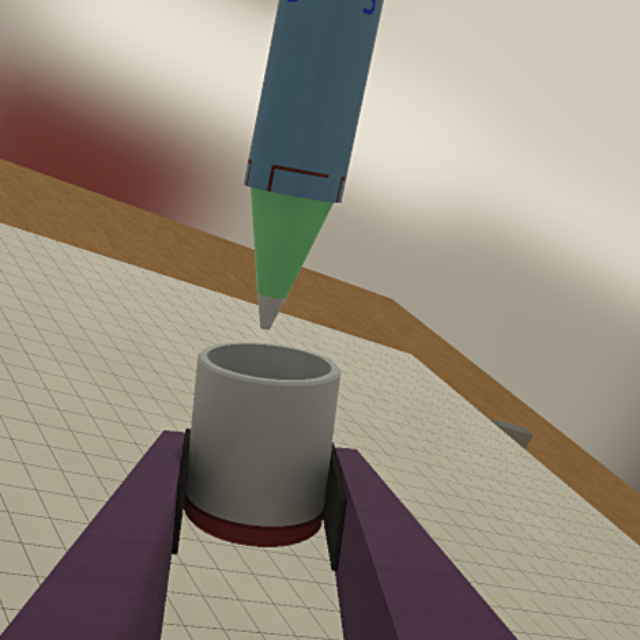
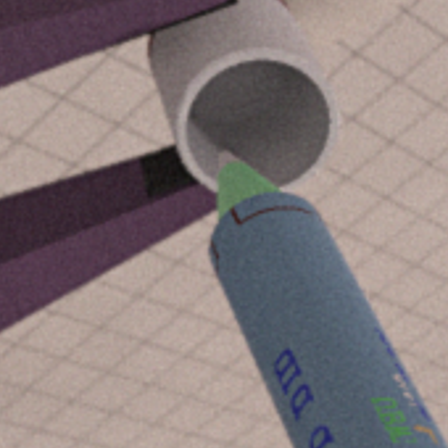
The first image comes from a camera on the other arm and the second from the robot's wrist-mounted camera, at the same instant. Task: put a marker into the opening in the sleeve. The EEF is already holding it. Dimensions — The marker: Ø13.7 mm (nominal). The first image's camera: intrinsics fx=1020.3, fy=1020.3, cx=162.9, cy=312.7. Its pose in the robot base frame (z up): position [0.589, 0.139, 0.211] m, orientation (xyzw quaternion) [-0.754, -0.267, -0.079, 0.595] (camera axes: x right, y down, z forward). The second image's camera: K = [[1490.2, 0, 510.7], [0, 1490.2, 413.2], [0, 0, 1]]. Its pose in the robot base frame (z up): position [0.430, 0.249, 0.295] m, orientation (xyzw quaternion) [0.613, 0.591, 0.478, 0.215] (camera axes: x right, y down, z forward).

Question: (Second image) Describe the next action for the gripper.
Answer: Swing the marker's tail end 3° left and 5° toward the camera, pivoting on its leading end. Move the marker 5.3 mm right. Then push it straight in.
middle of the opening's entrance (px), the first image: [269, 360]
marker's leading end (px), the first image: [264, 328]
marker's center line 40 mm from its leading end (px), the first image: [322, 41]
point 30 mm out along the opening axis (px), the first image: [291, 157]
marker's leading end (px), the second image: [224, 155]
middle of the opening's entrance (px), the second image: [259, 127]
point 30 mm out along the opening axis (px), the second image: [310, 247]
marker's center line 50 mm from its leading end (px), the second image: [352, 412]
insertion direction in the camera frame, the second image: [-0.32, -0.59, 0.74]
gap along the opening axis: 6.1 mm
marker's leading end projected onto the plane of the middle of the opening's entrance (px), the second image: [215, 133]
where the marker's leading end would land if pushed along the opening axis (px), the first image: [260, 370]
